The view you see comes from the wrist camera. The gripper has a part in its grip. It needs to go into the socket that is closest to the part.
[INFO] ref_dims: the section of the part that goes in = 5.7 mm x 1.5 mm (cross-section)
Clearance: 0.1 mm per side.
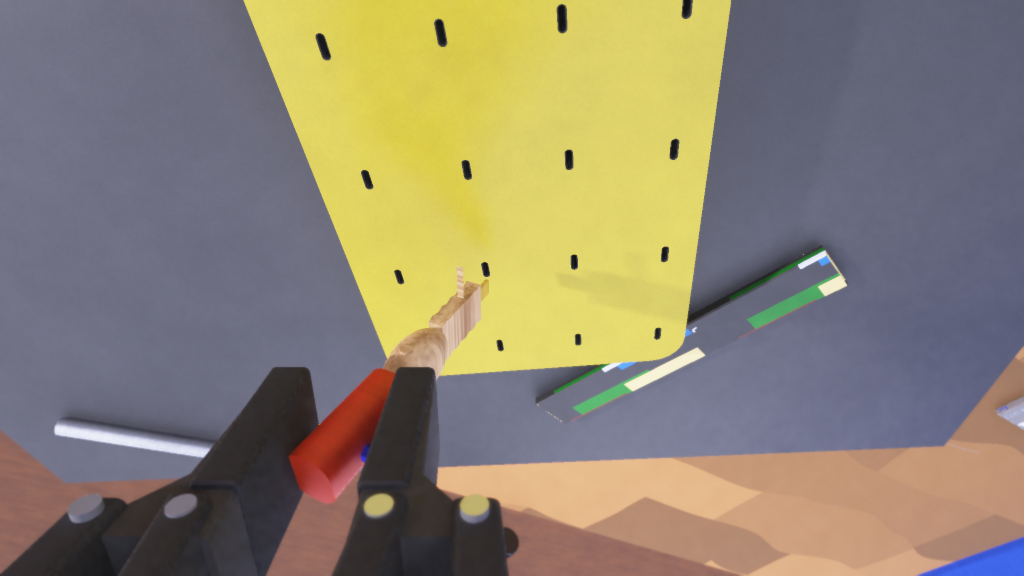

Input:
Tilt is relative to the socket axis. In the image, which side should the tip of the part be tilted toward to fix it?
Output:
Left

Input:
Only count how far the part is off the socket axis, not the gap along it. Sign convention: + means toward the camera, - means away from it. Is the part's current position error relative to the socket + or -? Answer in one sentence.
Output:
The error is +.

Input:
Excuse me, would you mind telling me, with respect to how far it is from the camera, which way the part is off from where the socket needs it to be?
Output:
Too near the camera

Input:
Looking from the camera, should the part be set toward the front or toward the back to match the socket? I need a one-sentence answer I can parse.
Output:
It should be set toward the back.

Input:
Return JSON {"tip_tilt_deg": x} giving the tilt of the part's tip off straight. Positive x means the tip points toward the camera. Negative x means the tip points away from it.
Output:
{"tip_tilt_deg": -6}

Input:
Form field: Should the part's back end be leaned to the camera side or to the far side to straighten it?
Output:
The back end should be leaned 6° to the far side.

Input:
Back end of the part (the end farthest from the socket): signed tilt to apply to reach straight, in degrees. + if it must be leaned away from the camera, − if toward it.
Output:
6°

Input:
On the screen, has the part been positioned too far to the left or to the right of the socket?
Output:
It has been positioned too far to the right.

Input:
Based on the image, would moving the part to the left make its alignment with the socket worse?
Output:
No
